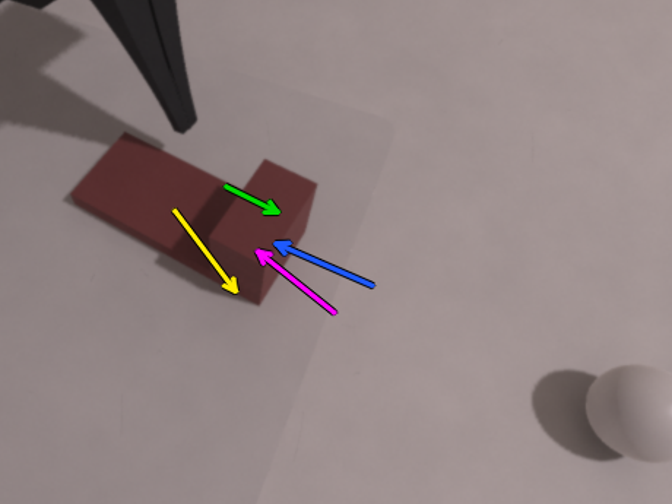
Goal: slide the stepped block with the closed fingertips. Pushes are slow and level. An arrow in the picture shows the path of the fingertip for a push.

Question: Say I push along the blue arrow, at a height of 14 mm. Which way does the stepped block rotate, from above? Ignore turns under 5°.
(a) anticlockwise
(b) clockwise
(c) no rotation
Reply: c
